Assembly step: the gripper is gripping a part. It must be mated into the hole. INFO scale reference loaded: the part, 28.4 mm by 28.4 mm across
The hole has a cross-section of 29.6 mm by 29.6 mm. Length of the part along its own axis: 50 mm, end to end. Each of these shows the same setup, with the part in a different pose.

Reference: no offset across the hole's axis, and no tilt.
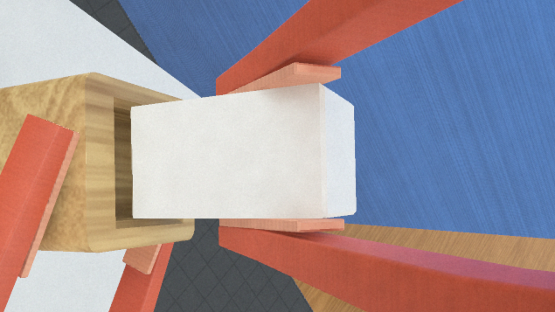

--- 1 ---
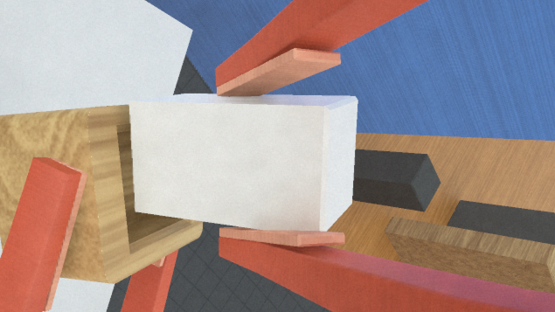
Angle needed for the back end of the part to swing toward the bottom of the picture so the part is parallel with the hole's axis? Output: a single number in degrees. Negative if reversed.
-5
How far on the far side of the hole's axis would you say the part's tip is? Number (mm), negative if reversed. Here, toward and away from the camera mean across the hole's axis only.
-1.5
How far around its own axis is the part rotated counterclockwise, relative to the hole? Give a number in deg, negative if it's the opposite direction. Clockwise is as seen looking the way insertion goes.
+2
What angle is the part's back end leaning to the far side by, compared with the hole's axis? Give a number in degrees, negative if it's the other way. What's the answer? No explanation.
+1
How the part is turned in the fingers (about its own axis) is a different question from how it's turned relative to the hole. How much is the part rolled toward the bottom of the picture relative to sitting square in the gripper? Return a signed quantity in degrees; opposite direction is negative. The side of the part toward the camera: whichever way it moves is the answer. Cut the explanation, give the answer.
+14
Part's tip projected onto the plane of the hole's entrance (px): (155, 149)

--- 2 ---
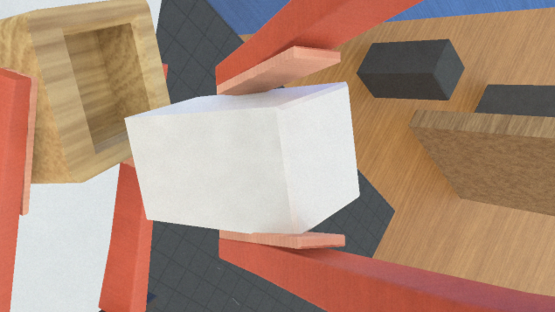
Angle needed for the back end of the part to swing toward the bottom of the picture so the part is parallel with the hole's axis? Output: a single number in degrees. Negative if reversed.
-1
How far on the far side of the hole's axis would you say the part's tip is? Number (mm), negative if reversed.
+4.9
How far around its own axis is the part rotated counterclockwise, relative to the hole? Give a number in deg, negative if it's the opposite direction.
-3
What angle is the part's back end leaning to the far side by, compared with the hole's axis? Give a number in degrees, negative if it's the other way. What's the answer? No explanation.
-13
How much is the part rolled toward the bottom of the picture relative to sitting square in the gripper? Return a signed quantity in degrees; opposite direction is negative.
+18
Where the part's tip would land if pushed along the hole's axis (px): (137, 157)

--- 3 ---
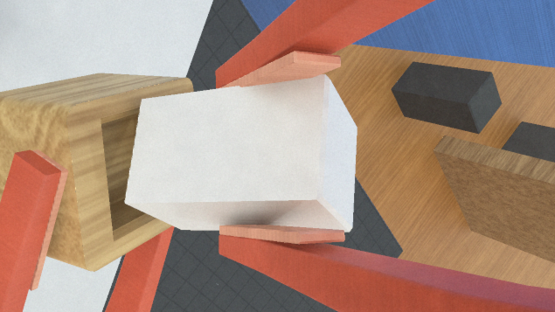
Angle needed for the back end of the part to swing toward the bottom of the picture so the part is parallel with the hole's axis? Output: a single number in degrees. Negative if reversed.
+11
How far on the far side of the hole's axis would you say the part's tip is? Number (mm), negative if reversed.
+0.5
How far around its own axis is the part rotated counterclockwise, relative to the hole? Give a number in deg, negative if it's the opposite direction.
-35
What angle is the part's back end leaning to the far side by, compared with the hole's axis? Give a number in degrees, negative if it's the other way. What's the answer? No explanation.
+3
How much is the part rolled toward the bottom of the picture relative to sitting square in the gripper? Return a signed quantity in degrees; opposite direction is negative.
-17
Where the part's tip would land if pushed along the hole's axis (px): (149, 166)

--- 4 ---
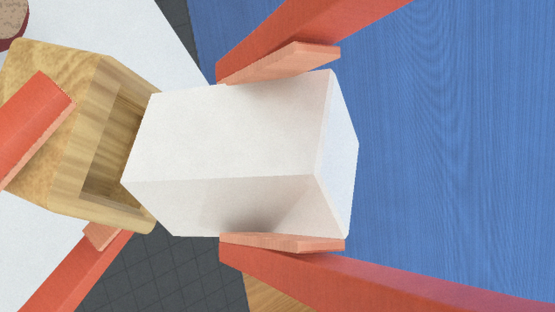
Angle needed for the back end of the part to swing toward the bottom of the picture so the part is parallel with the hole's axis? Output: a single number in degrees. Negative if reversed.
+18
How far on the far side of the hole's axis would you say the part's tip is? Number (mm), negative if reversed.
-5.5
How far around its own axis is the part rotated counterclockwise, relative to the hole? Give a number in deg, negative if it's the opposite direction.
-20
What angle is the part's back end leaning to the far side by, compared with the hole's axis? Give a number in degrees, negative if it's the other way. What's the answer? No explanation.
0
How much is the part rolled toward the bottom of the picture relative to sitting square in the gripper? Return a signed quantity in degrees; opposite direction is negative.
-31
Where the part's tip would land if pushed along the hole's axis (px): (122, 154)

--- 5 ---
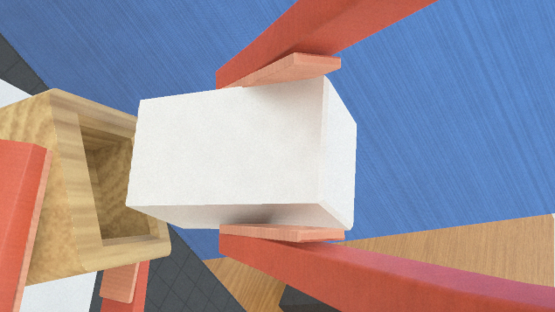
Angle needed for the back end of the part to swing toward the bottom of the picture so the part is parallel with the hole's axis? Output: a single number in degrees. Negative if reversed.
-10
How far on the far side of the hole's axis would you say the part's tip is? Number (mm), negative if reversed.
+6.3
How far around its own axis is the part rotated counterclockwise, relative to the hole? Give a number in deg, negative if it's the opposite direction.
-14
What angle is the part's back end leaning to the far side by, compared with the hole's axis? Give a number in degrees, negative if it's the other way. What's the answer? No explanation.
-11
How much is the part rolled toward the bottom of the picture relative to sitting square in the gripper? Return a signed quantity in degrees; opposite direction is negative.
-14
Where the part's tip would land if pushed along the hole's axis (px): (131, 176)

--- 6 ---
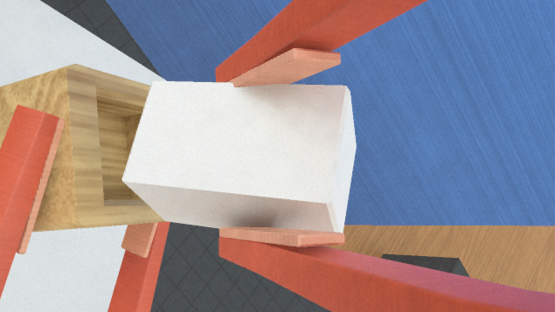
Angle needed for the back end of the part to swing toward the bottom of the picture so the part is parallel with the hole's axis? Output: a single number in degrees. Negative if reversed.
-13
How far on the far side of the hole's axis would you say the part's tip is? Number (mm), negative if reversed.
-10.4
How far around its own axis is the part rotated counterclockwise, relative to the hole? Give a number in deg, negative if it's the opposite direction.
-23
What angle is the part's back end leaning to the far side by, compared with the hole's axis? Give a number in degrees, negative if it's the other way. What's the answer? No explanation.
+7
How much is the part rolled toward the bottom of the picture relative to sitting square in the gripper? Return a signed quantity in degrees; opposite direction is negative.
-22
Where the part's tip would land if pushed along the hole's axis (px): (117, 161)
